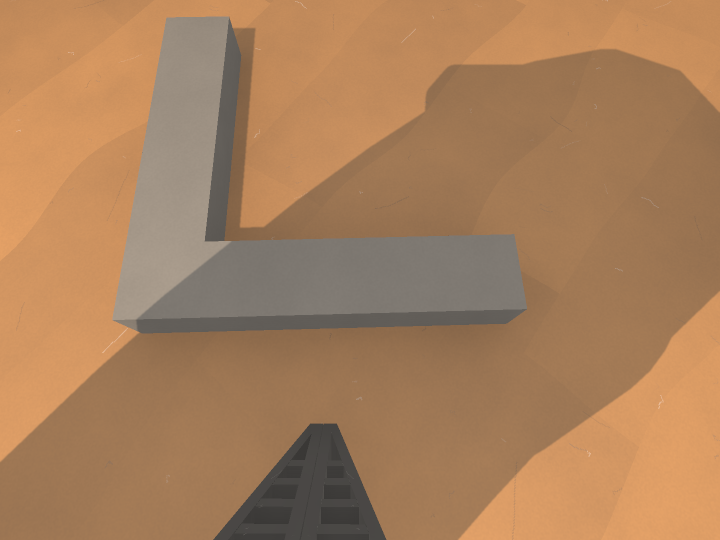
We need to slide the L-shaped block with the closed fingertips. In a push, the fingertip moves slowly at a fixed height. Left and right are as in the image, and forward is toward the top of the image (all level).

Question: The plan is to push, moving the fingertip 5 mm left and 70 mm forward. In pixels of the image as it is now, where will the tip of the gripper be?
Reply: (316, 229)

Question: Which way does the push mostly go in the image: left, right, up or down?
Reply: up

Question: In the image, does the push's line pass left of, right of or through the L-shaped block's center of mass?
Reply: Right of it

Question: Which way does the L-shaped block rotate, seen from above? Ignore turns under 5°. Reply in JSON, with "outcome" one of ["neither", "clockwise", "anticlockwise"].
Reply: {"outcome": "anticlockwise"}

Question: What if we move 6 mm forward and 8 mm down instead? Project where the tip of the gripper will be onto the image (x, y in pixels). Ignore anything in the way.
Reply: (326, 422)
